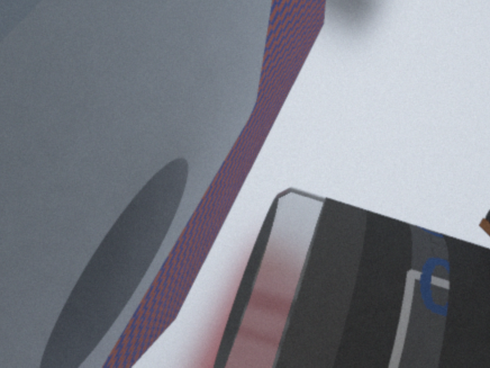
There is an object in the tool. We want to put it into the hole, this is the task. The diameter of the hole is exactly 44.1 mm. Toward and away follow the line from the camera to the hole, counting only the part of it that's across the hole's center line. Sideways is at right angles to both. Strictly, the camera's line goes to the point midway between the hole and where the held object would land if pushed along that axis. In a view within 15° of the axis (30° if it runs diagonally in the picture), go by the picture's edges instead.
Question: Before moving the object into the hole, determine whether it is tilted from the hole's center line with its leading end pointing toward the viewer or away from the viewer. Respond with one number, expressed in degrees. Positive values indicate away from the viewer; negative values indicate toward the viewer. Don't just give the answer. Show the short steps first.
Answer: If it were straight, the object would be seen about 89° from end-on
It's seen about 86° from end-on
Its rear end leans 89 - 86 = 3° toward the viewer, so its leading end points away from the viewer
Answer: 3
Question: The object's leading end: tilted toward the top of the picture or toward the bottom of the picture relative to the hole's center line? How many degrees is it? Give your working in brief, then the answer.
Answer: Leading end at (246, 291)
30 mm back along its center line: (399, 339)
If it were straight, that would be at (390, 361)
The difference has a component of 23.2 px toward the top of the picture
At about 5.8 px/mm, that's 23.2 / 5.8 = 4.0 mm
Its rear end leans asin(4.0 / 30) = 8° that way, so its leading end points toward the bottom of the picture
Answer: 8° down
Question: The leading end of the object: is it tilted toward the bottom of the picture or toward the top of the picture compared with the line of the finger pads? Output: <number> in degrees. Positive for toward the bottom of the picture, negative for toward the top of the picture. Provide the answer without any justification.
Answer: 12
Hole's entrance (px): (125, 265)
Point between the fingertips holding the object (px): (445, 321)
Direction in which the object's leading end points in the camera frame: [-0.95, -0.30, 0.00]
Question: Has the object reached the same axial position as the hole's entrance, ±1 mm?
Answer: No
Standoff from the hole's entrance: 22.3 mm
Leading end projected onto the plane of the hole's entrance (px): (139, 239)
